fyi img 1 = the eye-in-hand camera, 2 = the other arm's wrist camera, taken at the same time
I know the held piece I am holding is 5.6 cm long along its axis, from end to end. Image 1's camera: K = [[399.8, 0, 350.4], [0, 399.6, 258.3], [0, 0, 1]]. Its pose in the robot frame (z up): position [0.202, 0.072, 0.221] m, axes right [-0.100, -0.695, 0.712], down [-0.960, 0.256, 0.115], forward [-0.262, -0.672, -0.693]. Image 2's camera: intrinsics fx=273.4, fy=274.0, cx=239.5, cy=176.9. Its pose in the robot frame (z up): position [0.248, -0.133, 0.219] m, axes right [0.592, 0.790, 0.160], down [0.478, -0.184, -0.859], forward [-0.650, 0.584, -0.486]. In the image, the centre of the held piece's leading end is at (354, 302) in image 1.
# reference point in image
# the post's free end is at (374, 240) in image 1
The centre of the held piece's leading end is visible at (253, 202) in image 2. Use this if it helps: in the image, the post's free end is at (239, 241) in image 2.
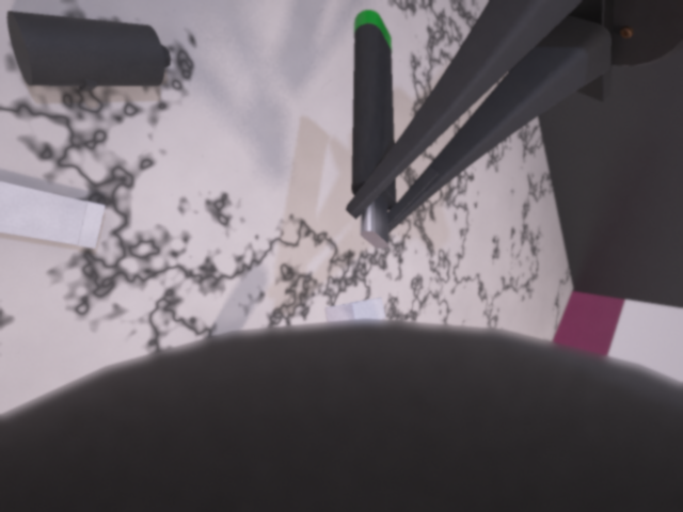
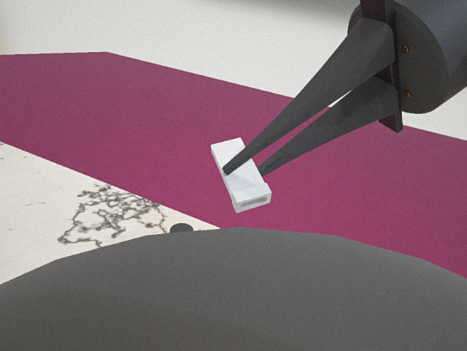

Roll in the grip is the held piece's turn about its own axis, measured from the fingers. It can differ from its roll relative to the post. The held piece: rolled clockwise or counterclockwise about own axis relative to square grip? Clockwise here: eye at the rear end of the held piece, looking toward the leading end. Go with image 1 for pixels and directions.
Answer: Counterclockwise

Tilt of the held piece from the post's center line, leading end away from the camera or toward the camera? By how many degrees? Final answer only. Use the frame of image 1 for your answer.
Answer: Toward, 18 deg

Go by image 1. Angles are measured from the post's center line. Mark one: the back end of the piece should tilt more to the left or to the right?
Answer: left

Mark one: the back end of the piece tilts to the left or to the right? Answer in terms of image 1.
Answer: right

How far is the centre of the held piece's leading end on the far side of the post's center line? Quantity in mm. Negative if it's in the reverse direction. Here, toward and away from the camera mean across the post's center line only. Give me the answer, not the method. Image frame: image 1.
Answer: -6.0

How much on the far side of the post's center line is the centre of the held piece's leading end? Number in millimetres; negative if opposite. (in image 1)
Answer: -6.0
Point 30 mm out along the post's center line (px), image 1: (375, 309)
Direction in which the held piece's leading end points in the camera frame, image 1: [-0.17, -0.98, 0.09]
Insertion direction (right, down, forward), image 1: [0.02, -0.92, 0.39]
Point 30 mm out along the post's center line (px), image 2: (239, 197)
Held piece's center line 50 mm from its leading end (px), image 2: (228, 150)
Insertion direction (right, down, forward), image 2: [0.00, 0.78, -0.63]
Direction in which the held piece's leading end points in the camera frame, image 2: [0.35, 0.74, -0.58]
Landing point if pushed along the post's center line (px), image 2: (255, 244)
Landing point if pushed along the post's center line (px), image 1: (355, 233)

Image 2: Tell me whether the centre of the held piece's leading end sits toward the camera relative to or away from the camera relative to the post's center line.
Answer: Away

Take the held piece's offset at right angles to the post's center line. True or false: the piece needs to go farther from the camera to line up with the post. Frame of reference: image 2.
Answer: False
